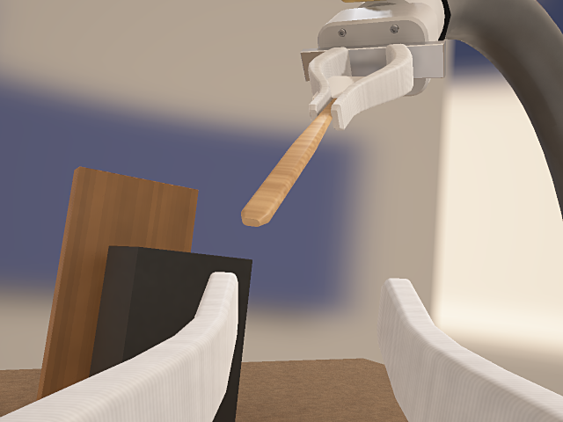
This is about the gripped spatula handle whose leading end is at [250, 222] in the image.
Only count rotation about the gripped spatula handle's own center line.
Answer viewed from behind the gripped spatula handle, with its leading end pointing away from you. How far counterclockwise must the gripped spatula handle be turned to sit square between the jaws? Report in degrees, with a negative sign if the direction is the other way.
-4.2

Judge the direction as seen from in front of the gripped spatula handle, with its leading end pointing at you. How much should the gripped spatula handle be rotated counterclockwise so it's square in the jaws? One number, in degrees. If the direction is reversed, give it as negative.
4.2

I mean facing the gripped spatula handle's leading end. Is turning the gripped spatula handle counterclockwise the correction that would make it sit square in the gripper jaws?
yes
